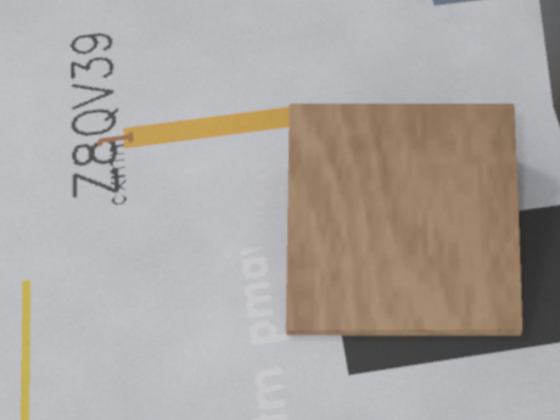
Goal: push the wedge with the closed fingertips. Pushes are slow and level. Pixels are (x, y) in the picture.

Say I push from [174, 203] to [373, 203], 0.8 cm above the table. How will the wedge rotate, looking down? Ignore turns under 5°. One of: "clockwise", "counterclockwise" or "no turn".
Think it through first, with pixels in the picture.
In the picture, it goes mostly right.
The center of mass is at [401, 201].
The push's line passes through the center of mass.
Pushing right, through the center of mass, slides it with almost no turn.
Answer: no turn
